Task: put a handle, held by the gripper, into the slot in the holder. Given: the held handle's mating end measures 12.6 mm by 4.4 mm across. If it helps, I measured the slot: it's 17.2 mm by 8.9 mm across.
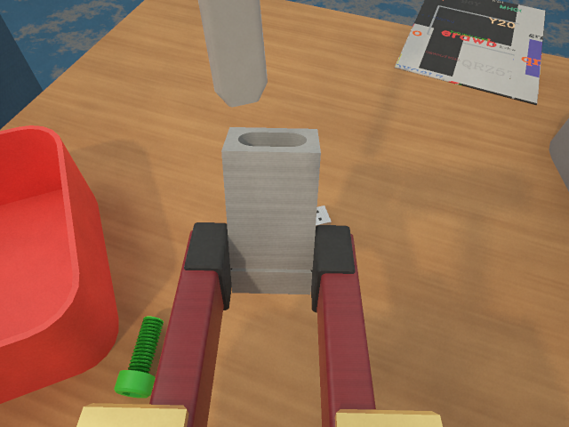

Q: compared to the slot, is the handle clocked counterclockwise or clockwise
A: counterclockwise

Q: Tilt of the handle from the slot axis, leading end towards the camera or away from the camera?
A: Away

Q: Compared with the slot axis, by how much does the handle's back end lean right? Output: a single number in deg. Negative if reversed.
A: -5

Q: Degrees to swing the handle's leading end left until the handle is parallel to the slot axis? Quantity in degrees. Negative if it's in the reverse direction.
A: 5

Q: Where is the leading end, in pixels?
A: (243, 102)

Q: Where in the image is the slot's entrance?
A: (272, 139)

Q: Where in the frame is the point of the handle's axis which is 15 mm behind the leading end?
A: (234, 36)

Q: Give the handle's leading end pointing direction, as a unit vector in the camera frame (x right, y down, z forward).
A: [0.07, 0.78, 0.62]

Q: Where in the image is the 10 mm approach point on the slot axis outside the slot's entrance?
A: (272, 99)

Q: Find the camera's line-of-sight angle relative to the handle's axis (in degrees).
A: 67 degrees

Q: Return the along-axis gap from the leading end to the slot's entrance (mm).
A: 9.1 mm

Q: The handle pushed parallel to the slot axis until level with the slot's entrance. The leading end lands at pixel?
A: (245, 138)

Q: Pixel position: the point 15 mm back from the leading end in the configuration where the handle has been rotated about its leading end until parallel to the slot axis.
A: (240, 34)

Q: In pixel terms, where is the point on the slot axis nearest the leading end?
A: (272, 103)
